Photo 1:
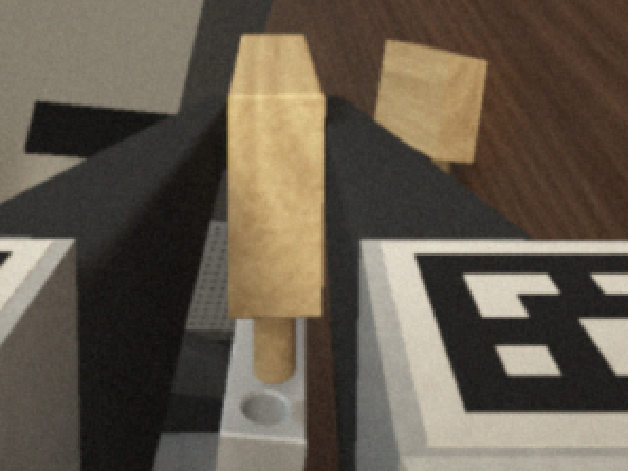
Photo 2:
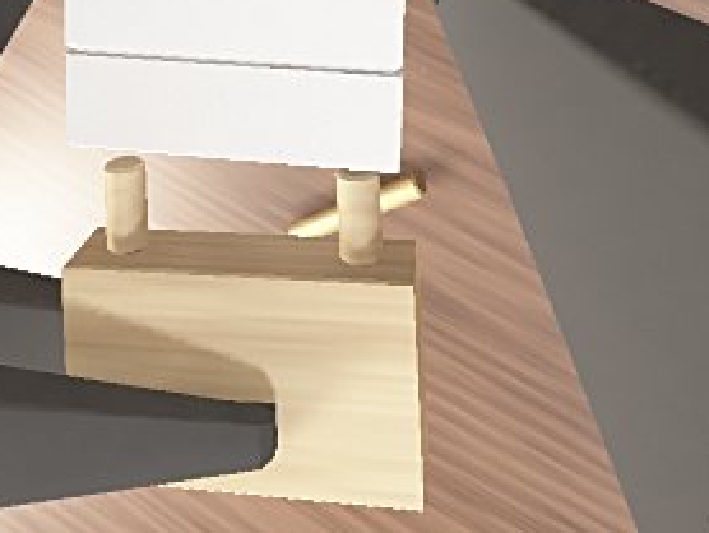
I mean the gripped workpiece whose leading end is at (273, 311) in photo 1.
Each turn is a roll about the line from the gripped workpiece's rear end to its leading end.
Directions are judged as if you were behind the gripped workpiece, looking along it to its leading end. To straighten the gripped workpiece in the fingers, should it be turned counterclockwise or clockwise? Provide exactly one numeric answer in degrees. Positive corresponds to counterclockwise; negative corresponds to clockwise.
-2.7
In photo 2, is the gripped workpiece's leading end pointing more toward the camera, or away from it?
toward
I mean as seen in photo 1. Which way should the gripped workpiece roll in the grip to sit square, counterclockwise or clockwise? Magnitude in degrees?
clockwise, 2.7°
